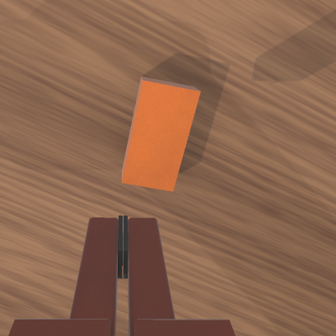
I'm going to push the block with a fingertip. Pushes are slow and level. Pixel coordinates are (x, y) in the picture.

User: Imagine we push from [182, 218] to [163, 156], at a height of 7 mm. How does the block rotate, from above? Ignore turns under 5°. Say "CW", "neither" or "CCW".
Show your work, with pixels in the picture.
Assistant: In the picture, it goes mostly up.
The center of mass is at [157, 135].
The push's line passes through the center of mass.
Pushing up, through the center of mass, slides it with almost no turn.
Answer: neither
